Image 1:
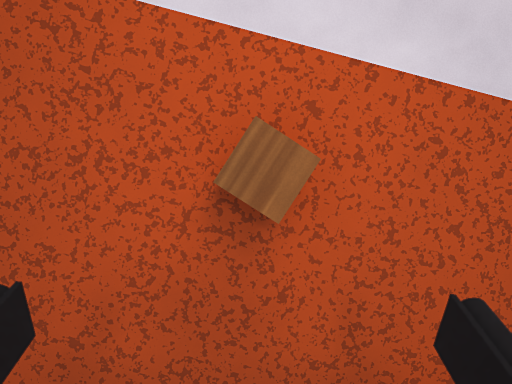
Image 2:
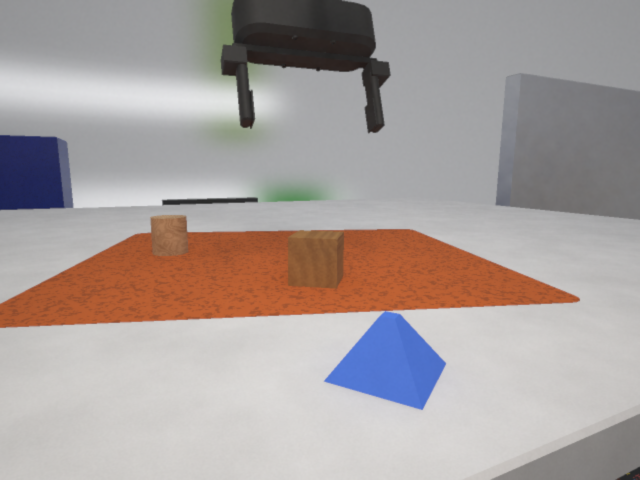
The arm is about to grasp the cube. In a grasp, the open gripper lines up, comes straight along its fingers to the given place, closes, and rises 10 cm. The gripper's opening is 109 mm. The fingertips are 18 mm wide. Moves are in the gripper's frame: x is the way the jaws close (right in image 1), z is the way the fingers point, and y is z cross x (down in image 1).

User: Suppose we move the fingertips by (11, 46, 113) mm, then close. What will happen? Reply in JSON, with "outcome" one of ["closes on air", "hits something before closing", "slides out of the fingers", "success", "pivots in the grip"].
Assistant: {"outcome": "closes on air"}

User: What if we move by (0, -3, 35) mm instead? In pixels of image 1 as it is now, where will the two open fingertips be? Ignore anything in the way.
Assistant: (83, 229) and (396, 240)

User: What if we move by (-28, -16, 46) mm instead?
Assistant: (10, 179) and (317, 191)

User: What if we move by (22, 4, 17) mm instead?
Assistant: (134, 282) and (480, 292)

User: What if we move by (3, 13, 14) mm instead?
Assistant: (74, 311) and (420, 320)

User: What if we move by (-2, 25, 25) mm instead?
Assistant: (77, 316) and (386, 324)

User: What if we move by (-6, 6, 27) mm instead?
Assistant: (58, 266) and (381, 276)
